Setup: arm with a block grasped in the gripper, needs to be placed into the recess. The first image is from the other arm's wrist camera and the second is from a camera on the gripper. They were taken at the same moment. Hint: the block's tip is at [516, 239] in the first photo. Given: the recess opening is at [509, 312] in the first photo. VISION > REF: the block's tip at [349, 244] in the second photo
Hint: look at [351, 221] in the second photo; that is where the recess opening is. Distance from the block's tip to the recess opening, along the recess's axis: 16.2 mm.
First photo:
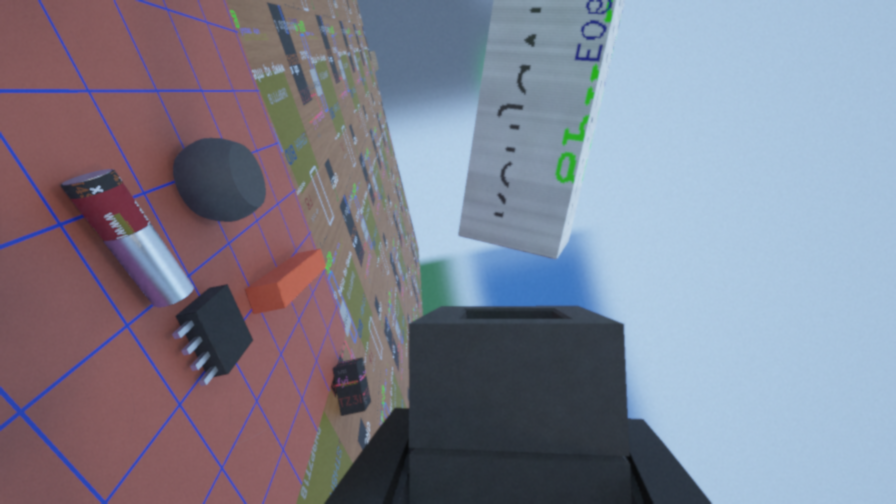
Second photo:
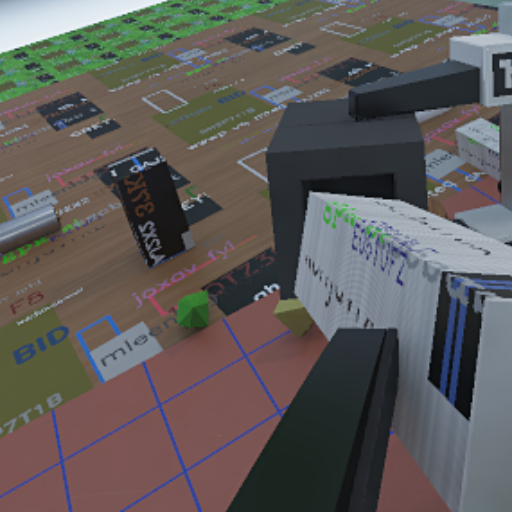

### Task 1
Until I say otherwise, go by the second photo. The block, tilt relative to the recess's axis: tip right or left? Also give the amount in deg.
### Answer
16° left

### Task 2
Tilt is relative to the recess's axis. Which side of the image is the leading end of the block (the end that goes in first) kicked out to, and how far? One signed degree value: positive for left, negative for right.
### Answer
16°

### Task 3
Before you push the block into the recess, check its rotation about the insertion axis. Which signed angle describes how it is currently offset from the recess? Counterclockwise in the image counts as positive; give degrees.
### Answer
-15°

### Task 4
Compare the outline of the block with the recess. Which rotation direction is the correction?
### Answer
Counterclockwise

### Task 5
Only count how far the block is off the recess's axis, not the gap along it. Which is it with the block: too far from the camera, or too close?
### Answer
Too close to the camera, 1.9 mm.

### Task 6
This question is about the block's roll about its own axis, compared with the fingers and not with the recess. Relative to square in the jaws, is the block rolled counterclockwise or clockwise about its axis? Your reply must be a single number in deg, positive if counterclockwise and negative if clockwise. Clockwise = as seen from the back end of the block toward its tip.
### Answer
-9

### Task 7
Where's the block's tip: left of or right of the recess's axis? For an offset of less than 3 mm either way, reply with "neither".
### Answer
neither

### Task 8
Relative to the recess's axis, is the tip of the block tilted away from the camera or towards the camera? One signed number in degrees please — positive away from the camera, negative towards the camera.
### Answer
14

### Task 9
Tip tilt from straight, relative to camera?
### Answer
14° away from the camera.

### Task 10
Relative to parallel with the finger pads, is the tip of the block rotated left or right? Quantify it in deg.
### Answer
29° left
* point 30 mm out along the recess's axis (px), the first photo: [507, 178]
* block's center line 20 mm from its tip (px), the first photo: [535, 147]
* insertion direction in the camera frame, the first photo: [0.01, 1.00, -0.06]
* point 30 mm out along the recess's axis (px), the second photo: [349, 286]
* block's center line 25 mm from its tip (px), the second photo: [388, 274]
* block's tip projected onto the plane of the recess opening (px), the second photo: [350, 214]
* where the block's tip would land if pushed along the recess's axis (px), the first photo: [518, 312]
